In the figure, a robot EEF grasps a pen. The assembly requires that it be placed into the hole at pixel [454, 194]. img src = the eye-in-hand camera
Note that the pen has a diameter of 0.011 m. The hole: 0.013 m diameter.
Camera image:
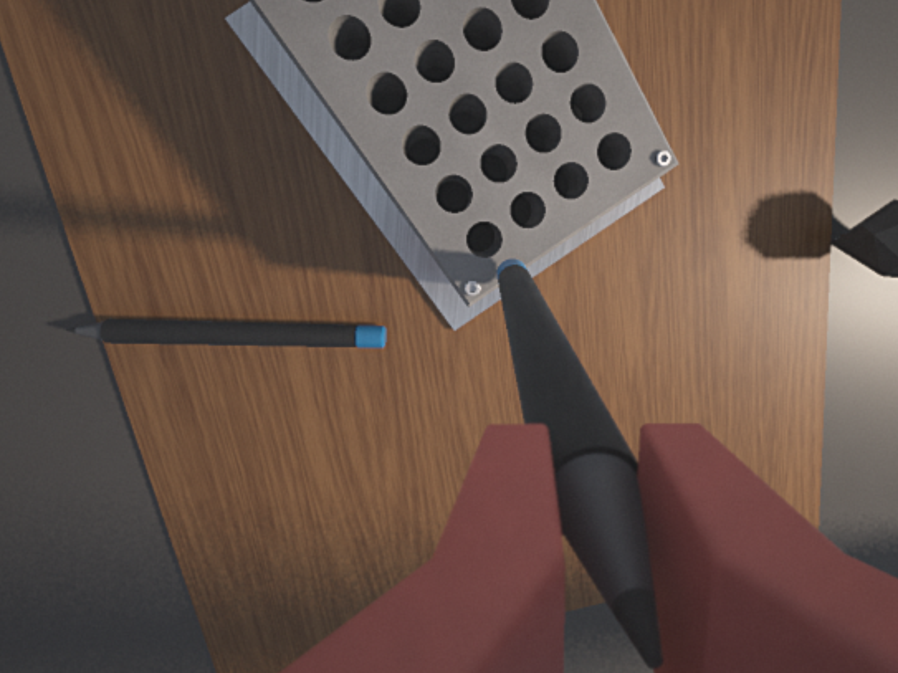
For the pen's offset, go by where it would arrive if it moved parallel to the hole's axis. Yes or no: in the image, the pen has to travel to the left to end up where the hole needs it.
Yes
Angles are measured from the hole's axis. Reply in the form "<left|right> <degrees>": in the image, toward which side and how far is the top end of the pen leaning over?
left 4
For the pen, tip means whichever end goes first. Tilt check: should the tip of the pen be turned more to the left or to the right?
left
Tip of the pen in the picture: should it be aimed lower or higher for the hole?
lower
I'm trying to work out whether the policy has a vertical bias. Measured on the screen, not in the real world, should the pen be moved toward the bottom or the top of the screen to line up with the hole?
Top
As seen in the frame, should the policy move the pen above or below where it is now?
Above
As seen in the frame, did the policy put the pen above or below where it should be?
Below
